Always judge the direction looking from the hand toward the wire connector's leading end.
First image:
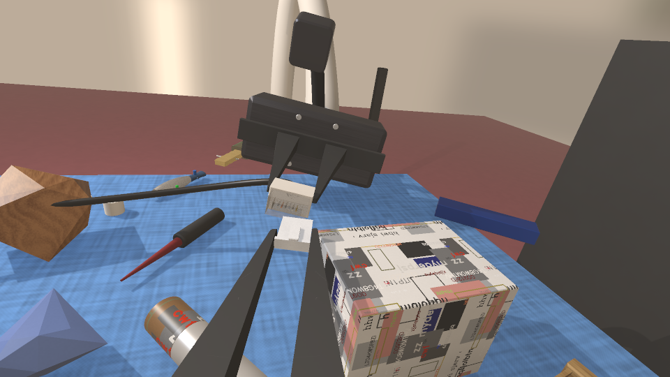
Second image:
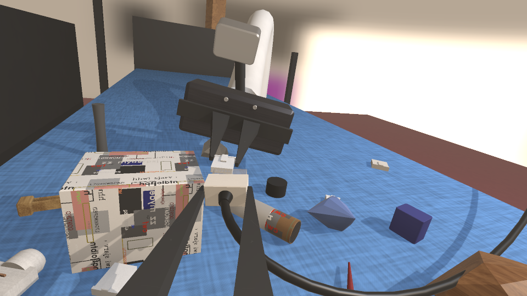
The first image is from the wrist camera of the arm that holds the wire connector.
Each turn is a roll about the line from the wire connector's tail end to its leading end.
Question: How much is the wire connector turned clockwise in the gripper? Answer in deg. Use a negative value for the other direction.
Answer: 9

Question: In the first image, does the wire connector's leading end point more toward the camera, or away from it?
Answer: Away

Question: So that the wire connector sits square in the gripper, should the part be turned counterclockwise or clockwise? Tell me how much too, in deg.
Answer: Counterclockwise, 9°
